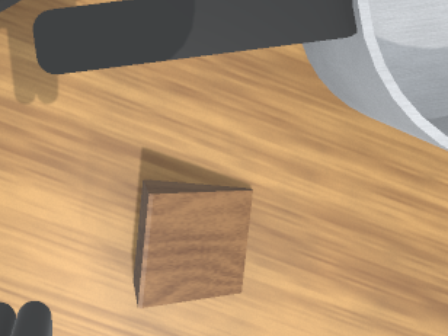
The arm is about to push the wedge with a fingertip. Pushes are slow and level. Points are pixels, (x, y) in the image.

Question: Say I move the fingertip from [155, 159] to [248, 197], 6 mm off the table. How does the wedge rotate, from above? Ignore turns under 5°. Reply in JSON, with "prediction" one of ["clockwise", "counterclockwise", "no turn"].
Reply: {"prediction": "clockwise"}
